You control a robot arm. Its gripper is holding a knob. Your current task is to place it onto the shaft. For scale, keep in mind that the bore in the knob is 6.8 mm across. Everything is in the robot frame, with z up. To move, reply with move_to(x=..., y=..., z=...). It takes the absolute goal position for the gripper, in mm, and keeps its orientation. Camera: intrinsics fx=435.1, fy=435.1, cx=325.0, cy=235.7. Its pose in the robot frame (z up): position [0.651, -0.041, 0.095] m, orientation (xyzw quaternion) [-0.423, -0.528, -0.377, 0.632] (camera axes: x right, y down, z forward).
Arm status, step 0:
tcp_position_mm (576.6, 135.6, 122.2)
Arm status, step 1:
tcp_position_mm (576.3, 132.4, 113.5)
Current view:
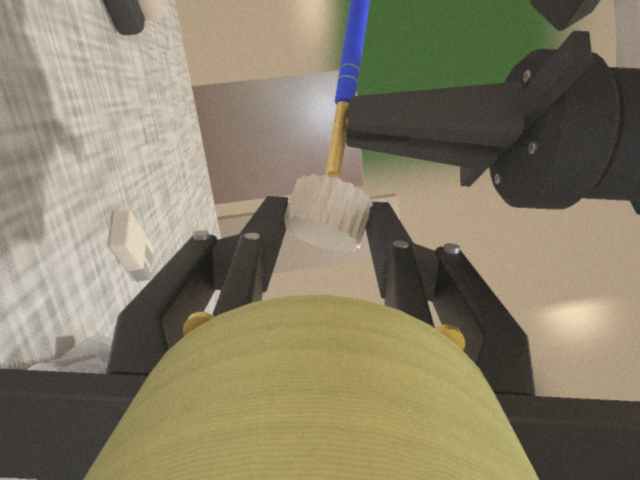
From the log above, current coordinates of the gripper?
(576.3, 132.4, 113.5)
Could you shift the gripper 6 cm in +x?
move_to(x=636.3, y=132.4, z=113.5)
